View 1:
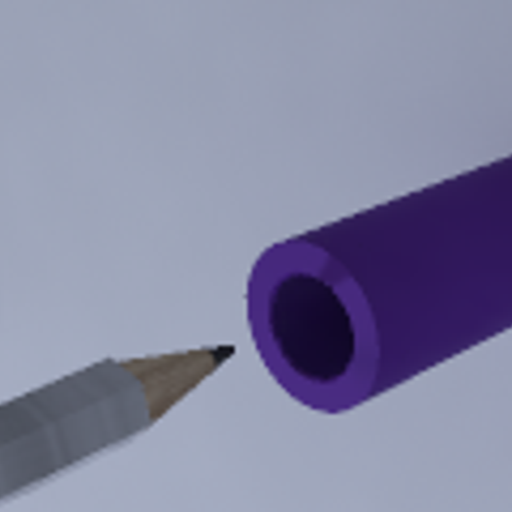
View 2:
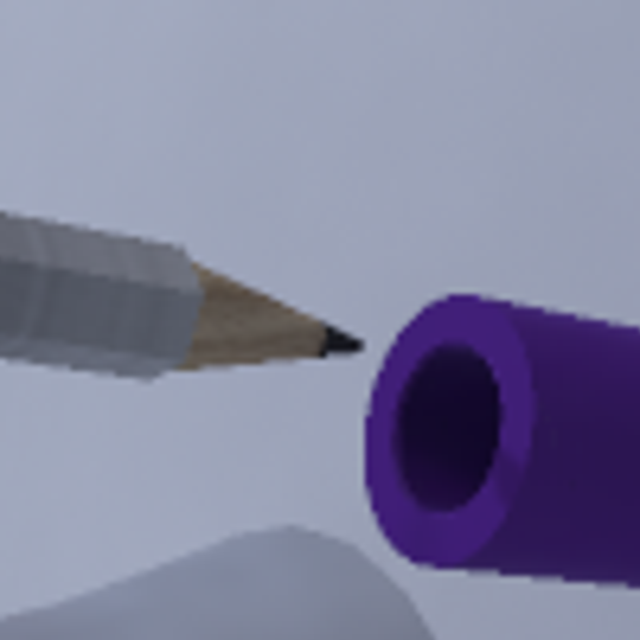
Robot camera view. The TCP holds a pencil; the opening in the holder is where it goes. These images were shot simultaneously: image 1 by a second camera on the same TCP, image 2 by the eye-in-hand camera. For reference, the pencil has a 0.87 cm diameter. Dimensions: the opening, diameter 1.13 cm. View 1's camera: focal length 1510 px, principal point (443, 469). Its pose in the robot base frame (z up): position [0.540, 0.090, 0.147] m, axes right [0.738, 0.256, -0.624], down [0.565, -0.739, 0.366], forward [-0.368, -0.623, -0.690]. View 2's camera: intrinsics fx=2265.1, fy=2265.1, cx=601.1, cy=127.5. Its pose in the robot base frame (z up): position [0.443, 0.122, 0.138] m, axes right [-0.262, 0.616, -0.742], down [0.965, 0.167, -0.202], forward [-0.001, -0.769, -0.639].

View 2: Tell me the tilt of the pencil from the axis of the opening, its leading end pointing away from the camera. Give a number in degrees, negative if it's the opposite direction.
-1
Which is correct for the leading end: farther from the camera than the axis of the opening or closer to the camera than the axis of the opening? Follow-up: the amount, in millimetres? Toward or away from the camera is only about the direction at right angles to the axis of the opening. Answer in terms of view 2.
2.2 mm farther
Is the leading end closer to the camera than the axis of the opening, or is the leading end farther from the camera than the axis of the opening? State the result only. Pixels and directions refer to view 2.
farther
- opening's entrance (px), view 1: (310, 328)
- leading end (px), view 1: (232, 348)
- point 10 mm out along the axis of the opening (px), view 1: (240, 358)
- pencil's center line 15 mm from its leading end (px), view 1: (118, 401)
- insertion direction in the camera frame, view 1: [0.62, -0.37, 0.69]
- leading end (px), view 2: (359, 346)
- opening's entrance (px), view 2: (444, 429)
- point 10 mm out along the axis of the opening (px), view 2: (323, 411)
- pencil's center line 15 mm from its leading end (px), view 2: (162, 313)
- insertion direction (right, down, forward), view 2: [0.74, 0.20, 0.64]
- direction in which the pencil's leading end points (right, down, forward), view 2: [0.76, 0.20, 0.62]
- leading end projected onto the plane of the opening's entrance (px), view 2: (436, 360)
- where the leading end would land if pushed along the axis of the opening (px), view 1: (277, 329)
